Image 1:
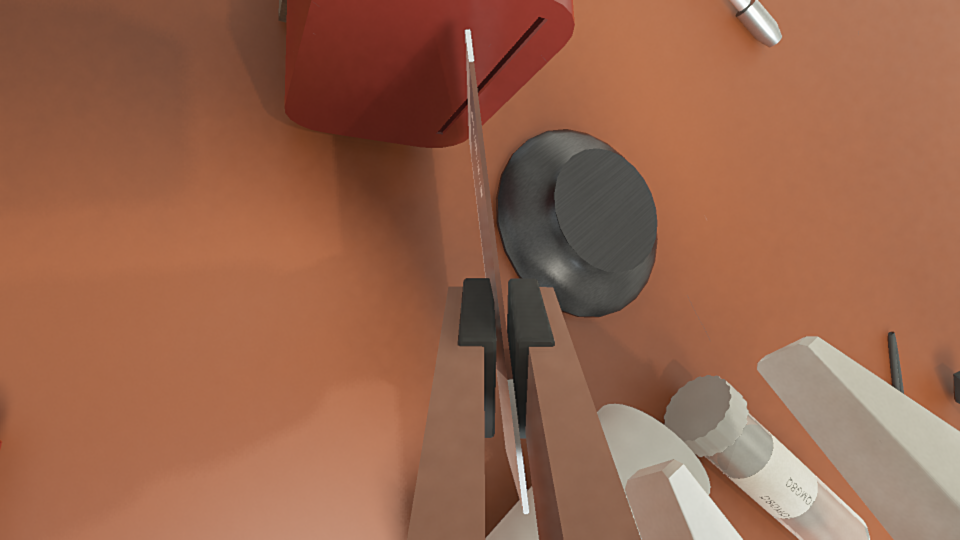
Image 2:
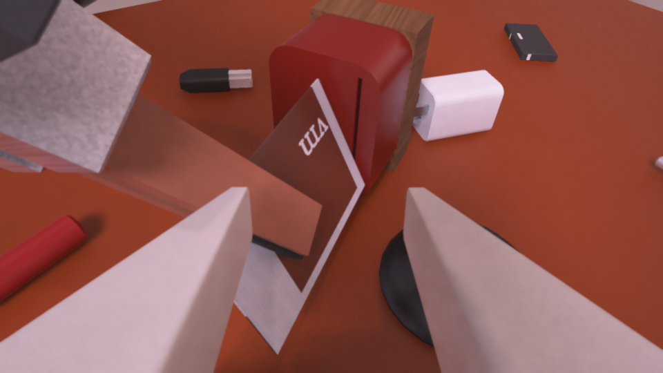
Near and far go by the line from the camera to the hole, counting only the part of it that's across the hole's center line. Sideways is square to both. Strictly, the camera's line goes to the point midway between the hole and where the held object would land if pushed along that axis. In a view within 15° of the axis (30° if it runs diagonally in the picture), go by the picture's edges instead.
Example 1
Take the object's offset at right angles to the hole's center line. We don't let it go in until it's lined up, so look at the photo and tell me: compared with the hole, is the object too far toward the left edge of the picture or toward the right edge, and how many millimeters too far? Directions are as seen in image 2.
Toward the left edge, 4 mm
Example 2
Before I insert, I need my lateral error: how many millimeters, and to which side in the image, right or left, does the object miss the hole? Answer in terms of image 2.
4 mm, left
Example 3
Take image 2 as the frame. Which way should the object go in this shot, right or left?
It should go right.
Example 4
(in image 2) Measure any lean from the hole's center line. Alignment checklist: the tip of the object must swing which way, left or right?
right
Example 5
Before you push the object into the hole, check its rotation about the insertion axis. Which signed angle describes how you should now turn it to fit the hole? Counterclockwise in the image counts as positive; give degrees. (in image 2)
-26°
